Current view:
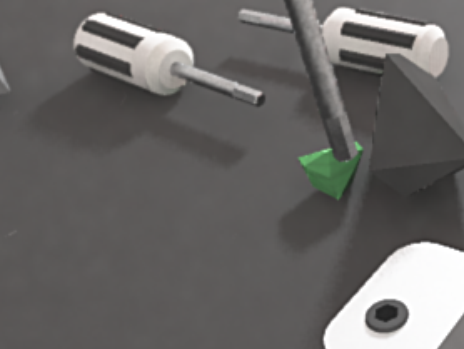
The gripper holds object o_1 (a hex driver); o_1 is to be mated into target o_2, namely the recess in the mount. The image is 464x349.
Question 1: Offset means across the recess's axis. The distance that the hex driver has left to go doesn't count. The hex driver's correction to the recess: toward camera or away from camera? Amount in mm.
Toward camera, 2.6 mm.

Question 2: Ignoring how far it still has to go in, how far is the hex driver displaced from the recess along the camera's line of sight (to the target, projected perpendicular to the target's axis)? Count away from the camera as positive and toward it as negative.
+2.6 mm

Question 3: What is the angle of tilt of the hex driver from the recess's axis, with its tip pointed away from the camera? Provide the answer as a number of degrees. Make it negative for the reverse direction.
-6

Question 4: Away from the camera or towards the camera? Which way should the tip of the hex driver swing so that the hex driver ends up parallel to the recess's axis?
away

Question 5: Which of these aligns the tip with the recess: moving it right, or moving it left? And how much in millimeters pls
right, 2.7 mm

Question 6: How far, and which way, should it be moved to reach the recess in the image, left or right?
2.7 mm right
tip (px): (346, 156)
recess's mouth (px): (386, 313)
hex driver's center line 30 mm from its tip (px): (303, 18)
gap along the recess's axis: 41.8 mm
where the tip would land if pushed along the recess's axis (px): (372, 307)
